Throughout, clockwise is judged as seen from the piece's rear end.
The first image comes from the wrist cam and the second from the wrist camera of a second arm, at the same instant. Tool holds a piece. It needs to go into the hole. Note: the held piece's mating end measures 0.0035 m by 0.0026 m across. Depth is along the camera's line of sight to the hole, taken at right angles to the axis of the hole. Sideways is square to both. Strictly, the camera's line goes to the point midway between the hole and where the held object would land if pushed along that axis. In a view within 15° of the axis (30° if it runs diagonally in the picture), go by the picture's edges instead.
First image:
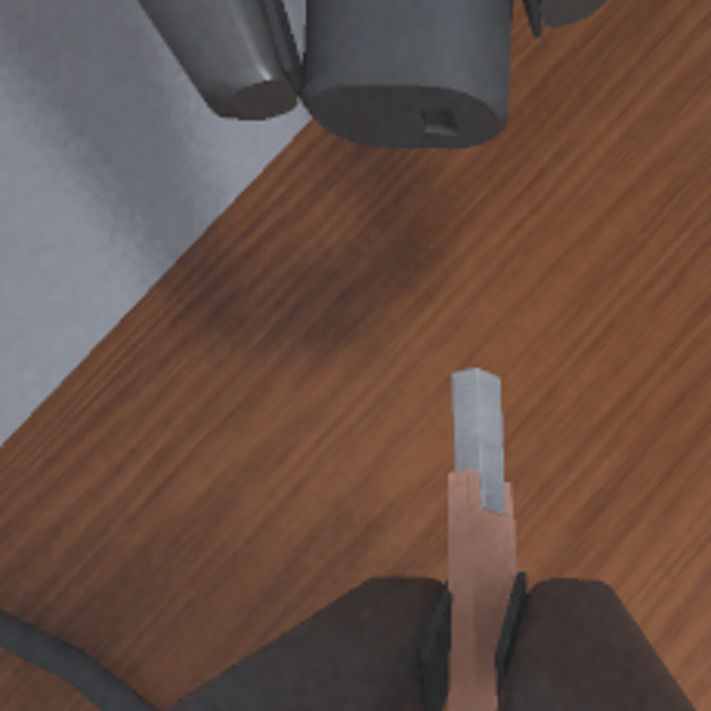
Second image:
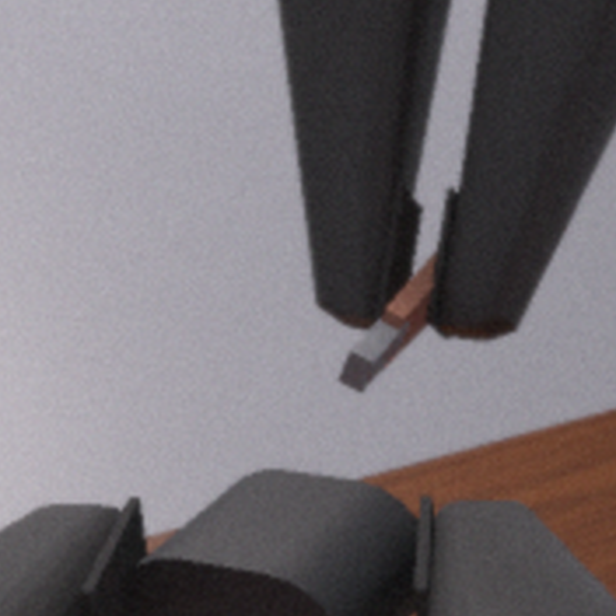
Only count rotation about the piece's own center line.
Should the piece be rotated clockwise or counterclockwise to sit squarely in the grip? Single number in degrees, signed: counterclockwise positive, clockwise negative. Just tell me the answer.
-25
